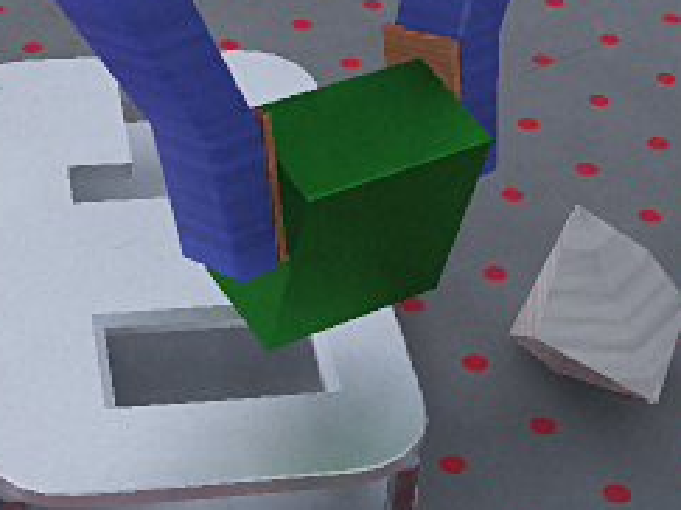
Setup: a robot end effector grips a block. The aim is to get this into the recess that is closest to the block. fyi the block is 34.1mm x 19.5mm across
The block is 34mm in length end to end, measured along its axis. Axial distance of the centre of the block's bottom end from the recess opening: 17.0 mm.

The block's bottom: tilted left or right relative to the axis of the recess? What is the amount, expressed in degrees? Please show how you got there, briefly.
Bottom at (321, 279)
30 mm back along its center line: (362, 143)
If it were straight, that would be at (333, 119)
The difference has a component of 28.9 px right
At about 6.58 px/mm, that's 28.9 / 6.58 = 4.4 mm
Its rear end leans asin(4.4 / 30) = 8° that way, so its bottom points left
Answer: 8° left
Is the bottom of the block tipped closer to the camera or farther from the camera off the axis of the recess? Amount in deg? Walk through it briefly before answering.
If it were straight, the block would be seen about 54° from end-on
It's seen about 45° from end-on
Its rear end leans 54 - 45 = 9° closer to the camera, so its bottom points farther from the camera
Answer: 9° farther
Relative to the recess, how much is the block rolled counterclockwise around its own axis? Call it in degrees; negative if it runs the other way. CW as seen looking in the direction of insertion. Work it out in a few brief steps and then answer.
Across its bottom, its midline runs from (290, 239) to (353, 320)
Matched to the recess, that would run from (312, 236) to (330, 324)
So it's rolled about 25° counterclockwise
Answer: 25
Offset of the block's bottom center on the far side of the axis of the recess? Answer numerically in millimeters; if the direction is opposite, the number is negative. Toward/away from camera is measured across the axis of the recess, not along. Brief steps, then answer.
Bottom at (321, 279), recess at (214, 352)
Gap along the axis ≈ 17.0 mm
Pushed straight in, it lands at (315, 359)
Its miss has a component of 2.8 px closer to the camera
Scale that way ≈ 3.66 px/mm
Offset = 2.8 / 3.66 = 0.8 mm
Answer: -0.8
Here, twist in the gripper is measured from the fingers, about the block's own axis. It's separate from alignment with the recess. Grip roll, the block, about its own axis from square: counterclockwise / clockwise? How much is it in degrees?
5° clockwise
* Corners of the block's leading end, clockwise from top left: (204, 268), (371, 211), (435, 289), (267, 353)
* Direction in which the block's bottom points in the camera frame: [-0.18, 0.54, 0.82]
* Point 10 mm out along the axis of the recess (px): (214, 305)
